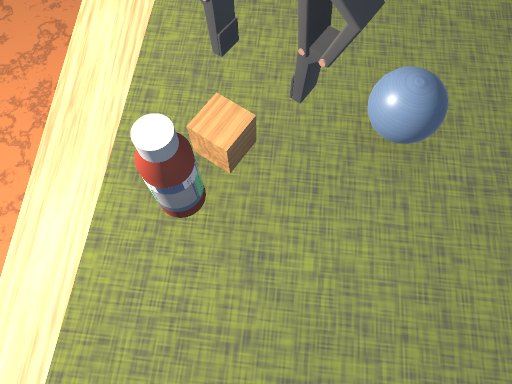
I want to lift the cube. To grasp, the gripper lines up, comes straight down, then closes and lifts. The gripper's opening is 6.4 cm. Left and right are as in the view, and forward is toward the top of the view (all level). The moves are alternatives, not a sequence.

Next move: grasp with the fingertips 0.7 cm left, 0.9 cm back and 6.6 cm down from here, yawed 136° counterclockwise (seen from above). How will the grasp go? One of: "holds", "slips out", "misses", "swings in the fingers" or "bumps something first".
slips out

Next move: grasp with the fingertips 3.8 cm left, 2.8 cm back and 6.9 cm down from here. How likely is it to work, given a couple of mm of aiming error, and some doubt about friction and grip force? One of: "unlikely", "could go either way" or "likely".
likely

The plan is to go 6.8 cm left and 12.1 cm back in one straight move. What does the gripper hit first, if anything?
The bottle

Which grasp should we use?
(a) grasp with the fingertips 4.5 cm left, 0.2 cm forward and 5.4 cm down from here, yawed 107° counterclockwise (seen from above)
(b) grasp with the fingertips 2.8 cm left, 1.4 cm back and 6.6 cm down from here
(b)

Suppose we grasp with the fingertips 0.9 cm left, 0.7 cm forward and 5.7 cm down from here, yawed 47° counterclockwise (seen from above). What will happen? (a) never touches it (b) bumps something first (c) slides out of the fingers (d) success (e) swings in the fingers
b

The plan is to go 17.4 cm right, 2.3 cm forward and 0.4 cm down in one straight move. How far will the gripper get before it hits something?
All the way

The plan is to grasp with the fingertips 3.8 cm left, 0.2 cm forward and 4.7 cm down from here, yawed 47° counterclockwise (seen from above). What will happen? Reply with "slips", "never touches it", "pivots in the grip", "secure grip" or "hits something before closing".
slips

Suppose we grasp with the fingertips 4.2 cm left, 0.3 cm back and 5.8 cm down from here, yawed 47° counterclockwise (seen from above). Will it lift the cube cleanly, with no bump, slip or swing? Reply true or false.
false

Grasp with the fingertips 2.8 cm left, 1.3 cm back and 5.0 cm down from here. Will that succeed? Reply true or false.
true

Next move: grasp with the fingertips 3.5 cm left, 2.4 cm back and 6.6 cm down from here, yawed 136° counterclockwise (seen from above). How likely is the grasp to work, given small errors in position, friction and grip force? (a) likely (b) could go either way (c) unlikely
a

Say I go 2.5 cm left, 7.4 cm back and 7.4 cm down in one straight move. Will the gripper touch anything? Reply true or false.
true

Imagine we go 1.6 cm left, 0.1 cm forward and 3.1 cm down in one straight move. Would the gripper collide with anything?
No.
